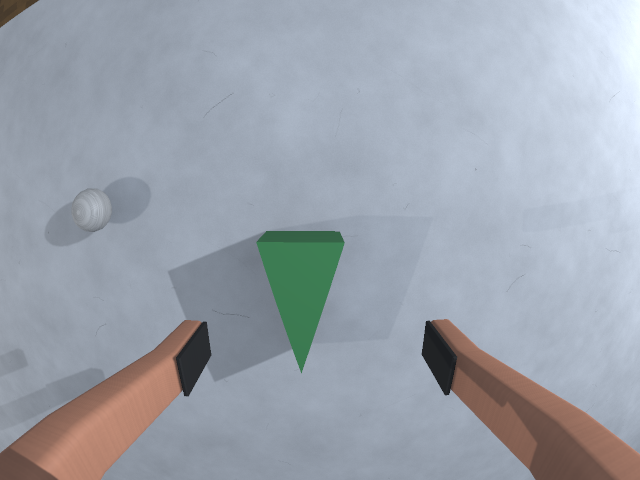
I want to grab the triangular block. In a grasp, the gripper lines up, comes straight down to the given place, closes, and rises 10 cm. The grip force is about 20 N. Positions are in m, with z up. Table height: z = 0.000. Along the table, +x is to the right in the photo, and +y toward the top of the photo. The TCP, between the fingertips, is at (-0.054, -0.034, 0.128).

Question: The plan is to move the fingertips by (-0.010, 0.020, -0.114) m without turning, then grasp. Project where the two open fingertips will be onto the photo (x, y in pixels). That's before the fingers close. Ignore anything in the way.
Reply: (242, 238) and (362, 237)

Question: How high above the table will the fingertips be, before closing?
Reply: 0.014 m

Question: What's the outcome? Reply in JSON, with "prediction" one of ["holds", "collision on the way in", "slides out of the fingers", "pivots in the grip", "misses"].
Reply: {"prediction": "holds"}

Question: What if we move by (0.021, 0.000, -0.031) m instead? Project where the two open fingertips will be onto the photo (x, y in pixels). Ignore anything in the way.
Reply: (271, 310) and (444, 306)

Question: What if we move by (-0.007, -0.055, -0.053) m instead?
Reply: (236, 377) and (376, 377)

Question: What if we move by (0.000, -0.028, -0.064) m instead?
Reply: (246, 331) and (386, 331)

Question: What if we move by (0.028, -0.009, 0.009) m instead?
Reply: (278, 372) and (490, 360)

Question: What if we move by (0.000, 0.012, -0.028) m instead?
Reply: (224, 287) and (407, 287)

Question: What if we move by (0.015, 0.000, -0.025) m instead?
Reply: (256, 314) and (436, 311)

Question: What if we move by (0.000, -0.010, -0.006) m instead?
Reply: (216, 351) and (416, 350)
